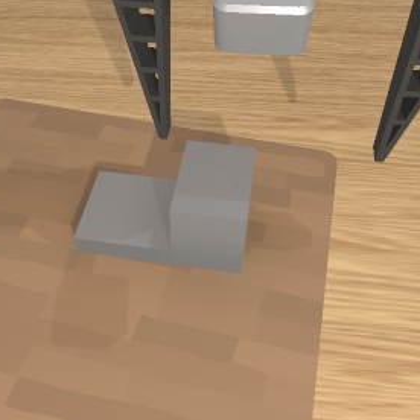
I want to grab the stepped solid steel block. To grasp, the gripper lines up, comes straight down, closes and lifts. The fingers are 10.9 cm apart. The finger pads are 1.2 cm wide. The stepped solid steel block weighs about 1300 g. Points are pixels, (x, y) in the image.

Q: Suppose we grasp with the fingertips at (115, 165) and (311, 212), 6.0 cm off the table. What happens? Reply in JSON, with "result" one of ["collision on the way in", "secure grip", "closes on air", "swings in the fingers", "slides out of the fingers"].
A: {"result": "closes on air"}
